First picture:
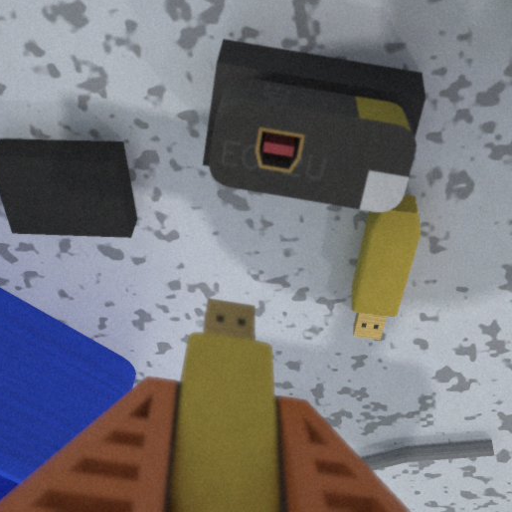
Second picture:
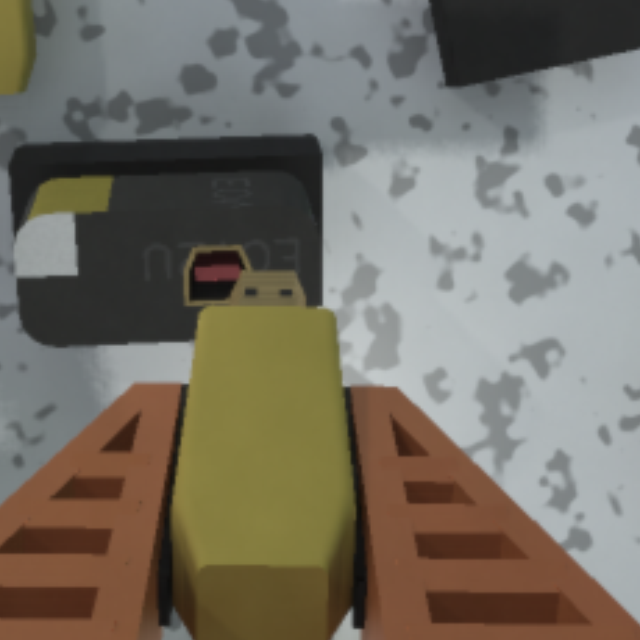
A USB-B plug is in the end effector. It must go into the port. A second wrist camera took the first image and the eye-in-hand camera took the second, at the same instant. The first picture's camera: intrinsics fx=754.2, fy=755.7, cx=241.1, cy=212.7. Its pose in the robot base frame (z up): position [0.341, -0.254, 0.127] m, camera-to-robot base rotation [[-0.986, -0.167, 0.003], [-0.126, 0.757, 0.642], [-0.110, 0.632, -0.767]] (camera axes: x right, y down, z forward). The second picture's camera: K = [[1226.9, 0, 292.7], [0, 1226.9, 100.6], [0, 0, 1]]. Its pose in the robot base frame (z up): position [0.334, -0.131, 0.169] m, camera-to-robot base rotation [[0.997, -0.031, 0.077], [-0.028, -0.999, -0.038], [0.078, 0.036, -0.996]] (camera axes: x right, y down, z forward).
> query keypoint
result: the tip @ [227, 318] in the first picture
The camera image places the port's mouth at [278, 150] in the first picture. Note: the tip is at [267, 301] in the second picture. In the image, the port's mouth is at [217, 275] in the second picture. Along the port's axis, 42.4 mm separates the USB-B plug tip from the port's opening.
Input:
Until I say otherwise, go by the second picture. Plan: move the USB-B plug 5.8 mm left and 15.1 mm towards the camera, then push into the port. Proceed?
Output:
No. That move goes the wrong way. Tilt the USB-B plug's tail end 4 degrees right, pivoting on its tip. Move the USB-B plug 5.8 mm left and 15.1 mm away from the camera. Then guide it straight in.
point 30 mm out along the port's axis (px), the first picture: [272, 212]
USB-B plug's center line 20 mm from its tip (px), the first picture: [224, 396]
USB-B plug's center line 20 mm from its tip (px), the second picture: [266, 395]
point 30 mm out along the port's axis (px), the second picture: [223, 377]
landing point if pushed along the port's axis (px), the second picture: [248, 172]
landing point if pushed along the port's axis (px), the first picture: [245, 211]
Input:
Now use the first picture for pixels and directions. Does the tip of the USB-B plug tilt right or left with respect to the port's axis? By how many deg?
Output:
4 degrees left
